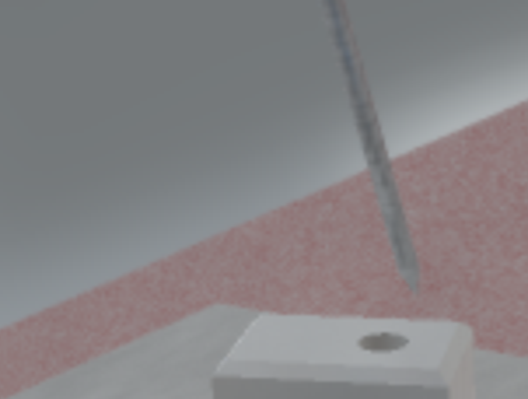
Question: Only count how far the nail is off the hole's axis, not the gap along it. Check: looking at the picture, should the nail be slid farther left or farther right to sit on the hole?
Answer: Farther left
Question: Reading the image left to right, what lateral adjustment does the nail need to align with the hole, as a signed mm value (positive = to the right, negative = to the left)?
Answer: -3 mm
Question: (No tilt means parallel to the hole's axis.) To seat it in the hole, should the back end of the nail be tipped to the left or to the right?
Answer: right
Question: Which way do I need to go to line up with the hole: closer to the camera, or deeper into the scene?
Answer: Closer to the camera.
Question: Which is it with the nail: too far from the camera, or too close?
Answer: Too far from the camera, 6 mm.
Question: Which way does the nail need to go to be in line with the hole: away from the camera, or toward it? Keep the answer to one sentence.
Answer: It needs to go toward the camera.
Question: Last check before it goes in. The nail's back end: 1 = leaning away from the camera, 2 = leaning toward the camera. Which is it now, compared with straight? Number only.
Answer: 2
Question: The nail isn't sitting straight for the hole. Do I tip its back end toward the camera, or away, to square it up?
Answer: Away
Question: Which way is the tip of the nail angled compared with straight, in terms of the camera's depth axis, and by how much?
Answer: Away from the camera, 16°
